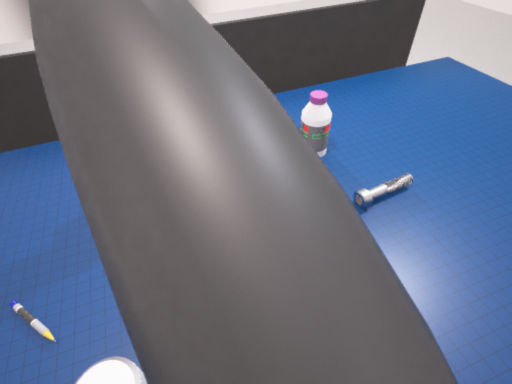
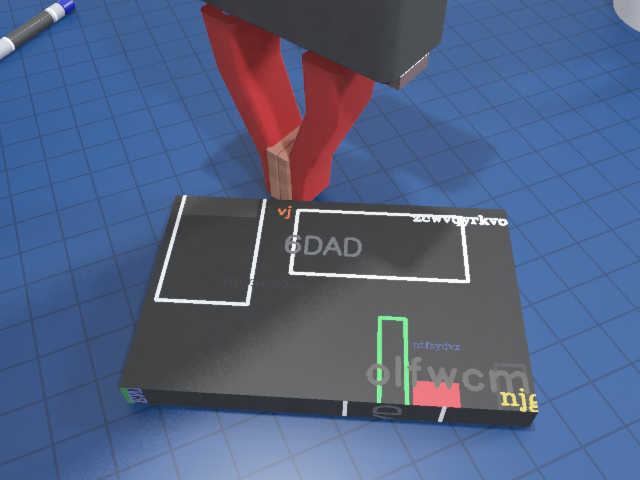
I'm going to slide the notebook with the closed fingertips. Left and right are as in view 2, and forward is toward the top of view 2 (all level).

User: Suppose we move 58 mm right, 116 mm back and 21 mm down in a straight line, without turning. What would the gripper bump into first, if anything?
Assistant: The notebook
